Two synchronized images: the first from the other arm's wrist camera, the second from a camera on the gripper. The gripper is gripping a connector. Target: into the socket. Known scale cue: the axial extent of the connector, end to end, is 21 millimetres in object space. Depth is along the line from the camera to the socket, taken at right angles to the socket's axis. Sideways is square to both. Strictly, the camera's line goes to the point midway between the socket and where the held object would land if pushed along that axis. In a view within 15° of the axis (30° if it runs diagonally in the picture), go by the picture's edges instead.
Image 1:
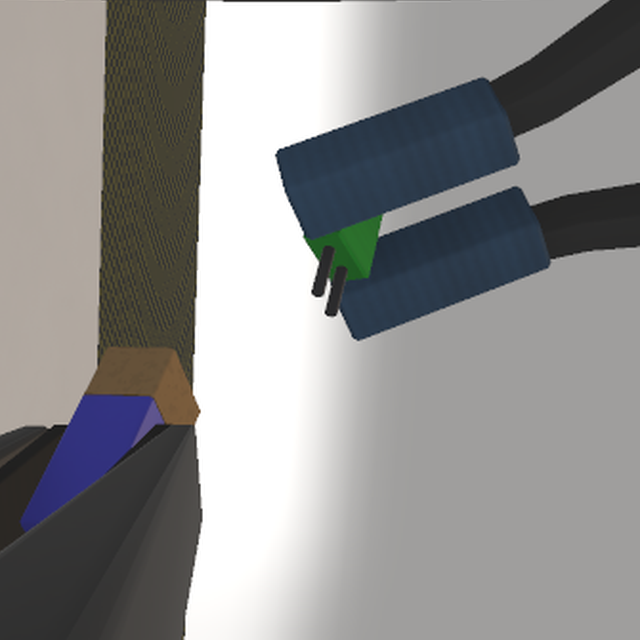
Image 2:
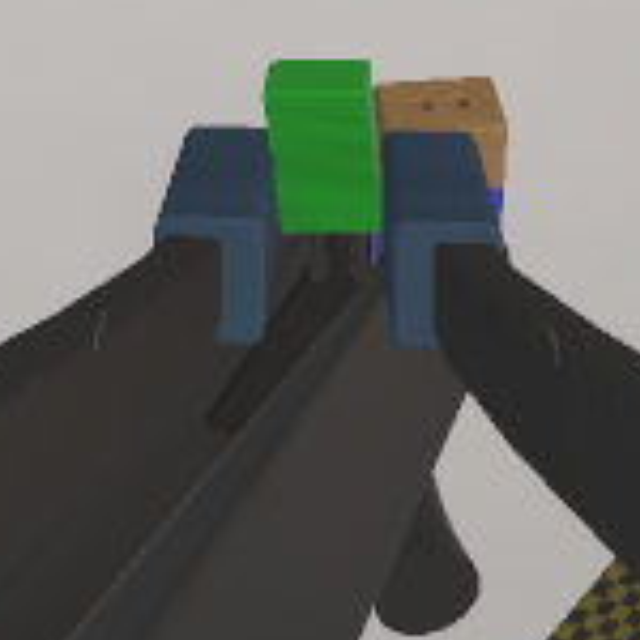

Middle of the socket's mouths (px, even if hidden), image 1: (155, 378)
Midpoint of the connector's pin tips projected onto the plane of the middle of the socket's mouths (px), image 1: (322, 307)
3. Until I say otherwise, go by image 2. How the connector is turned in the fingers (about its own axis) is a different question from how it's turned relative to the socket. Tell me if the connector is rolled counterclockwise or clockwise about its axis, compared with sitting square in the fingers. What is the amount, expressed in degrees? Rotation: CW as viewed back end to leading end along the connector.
Clockwise, 4 degrees
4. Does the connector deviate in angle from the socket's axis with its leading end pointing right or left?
Right
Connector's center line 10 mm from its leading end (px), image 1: (341, 235)
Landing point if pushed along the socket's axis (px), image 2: (340, 281)
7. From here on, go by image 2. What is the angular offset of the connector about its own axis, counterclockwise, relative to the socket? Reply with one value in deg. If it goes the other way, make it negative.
-11
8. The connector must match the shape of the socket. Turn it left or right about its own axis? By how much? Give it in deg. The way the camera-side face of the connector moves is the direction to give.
Right, 11 degrees
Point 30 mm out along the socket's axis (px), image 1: (232, 209)
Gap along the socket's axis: 1 mm
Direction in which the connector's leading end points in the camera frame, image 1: [-0.04, 0.74, -0.67]
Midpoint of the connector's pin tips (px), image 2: (341, 275)
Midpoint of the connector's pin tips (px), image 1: (324, 303)
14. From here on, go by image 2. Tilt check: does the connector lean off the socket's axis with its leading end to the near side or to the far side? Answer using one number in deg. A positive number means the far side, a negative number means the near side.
0
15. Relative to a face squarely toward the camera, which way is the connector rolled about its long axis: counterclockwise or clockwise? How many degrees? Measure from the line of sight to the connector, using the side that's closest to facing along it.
Can't tell exactly from this view: somewhere between 26 degrees clockwise and 5 degrees counterclockwise. I'd look again from closer, or from another side.
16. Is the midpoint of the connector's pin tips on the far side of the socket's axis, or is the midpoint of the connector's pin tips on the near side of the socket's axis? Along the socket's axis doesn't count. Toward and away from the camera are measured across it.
Near side
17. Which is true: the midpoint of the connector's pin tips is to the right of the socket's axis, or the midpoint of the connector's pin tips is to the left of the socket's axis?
Left
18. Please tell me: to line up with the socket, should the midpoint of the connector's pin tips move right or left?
Right
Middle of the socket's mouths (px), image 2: (440, 103)
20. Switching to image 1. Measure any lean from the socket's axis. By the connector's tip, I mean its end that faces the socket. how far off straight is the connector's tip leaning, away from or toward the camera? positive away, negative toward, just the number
+4°
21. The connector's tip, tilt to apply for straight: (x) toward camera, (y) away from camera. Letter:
x
